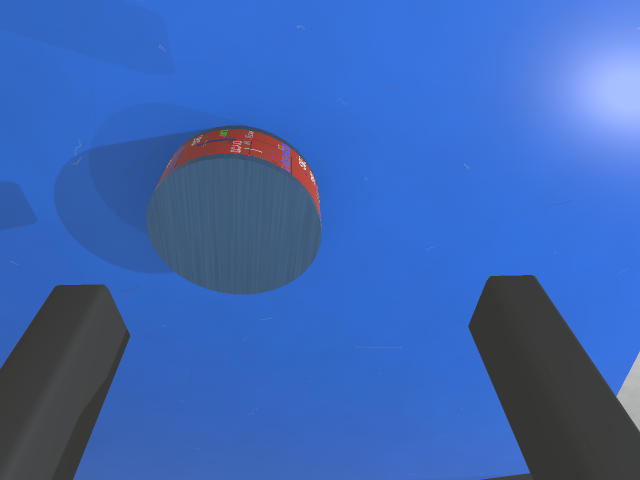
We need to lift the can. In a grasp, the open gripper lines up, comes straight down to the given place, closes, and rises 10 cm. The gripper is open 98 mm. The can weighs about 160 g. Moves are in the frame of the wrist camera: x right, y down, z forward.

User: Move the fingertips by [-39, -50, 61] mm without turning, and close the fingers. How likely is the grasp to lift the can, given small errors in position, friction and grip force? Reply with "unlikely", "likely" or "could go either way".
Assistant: unlikely
